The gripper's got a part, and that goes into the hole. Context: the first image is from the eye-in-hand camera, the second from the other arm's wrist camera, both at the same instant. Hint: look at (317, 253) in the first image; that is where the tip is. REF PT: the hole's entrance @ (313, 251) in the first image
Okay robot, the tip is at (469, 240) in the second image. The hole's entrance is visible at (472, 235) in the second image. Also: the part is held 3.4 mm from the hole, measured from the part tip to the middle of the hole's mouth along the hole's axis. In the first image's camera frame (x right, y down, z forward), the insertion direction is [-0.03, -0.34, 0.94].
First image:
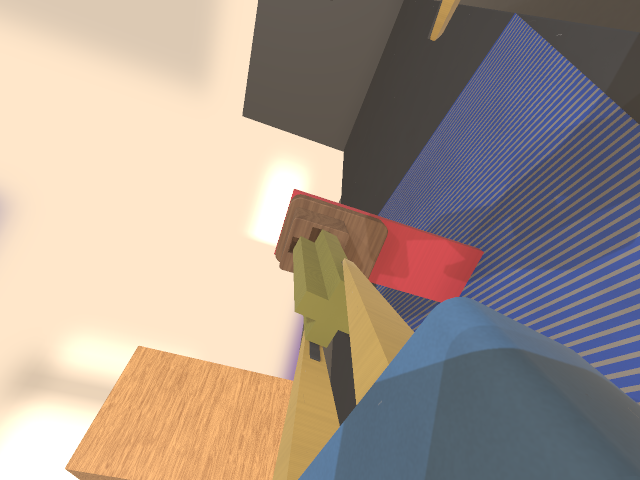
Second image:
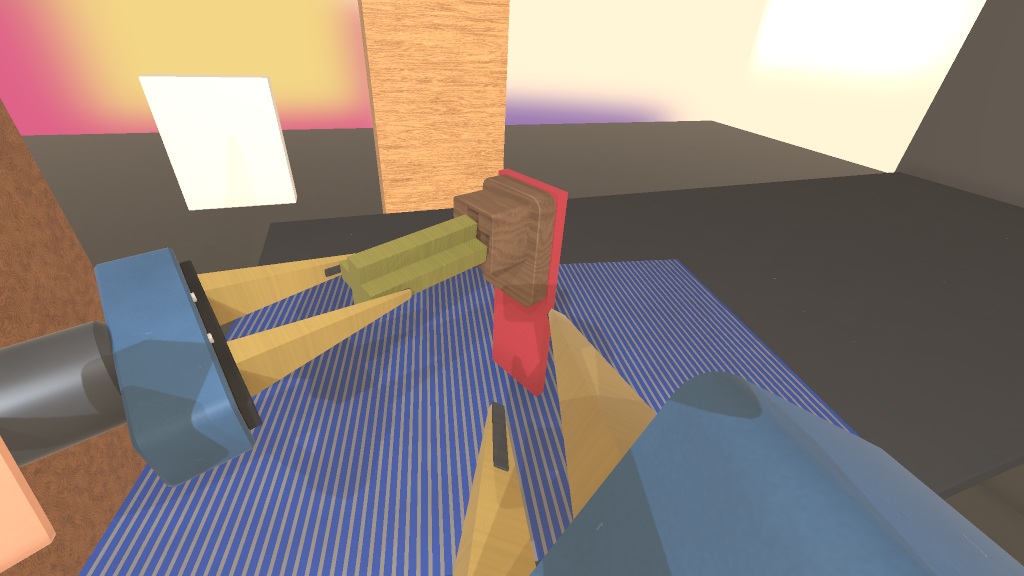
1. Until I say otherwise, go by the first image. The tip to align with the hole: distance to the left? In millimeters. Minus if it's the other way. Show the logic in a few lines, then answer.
Tip at (317, 253), hole at (313, 251)
Gap along the axis ≈ 3.4 mm
Pushed straight in, it lands at (317, 251)
Its miss has a component of 4.0 px to the right
Scale that way ≈ 1.18 px/mm
Offset = 4.0 / 1.18 = 3.4 mm
So: 3.4

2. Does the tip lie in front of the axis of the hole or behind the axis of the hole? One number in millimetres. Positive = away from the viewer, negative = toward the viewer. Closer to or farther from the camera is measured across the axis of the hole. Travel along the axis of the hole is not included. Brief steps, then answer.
The first image: tip at (317, 253), hole at (313, 251)
The second image: tip at (469, 240), hole at (472, 235)
Let g be the gap along the axis, d the offset away from the first image's camera, and s the offset to the right in the first image
s ≈ 3.4 mm
In the first image it looks 1.1 mm out along the axis: 0.38 g + 0.92 d - 0.02 s = 1.1
In the second image it looks 3.1 mm out along the axis: 0.84 g + 0.53 d + 0.09 s = 3.1
Solving: g = 3.4 mm, d = -0.1 mm
So: -0.1

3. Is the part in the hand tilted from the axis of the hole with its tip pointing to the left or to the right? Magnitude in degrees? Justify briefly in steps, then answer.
Tip at (317, 253)
50 mm back along its center line: (324, 280)
If it were straight, that would be at (320, 281)
The difference has a component of 4.7 px to the right
At about 1.49 px/mm, that's 4.7 / 1.49 = 3.2 mm
Its back end leans asin(3.2 / 50) = 4° that way, so its tip points to the left
So: 4° left

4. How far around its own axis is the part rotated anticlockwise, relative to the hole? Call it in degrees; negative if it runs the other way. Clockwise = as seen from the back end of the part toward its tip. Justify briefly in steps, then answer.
Across its tip, its midline runs from (296, 243) to (338, 262)
Matched to the hole, that would run from (295, 246) to (340, 259)
So it's rolled about 10° clockwise
So: -10

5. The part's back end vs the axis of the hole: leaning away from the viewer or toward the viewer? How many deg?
1° toward

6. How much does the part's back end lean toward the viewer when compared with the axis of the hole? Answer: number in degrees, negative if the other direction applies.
1
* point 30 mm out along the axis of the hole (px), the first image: (314, 267)
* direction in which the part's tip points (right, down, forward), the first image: [-0.10, -0.32, 0.94]
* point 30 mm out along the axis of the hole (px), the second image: (438, 245)
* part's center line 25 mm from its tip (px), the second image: (442, 251)
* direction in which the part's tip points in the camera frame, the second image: [0.72, -0.38, 0.57]
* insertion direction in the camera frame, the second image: [0.75, -0.32, 0.58]
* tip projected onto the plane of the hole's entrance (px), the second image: (473, 239)

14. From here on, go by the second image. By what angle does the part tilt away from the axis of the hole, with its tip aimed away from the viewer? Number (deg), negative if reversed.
1

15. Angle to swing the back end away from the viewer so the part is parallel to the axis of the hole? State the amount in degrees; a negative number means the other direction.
1
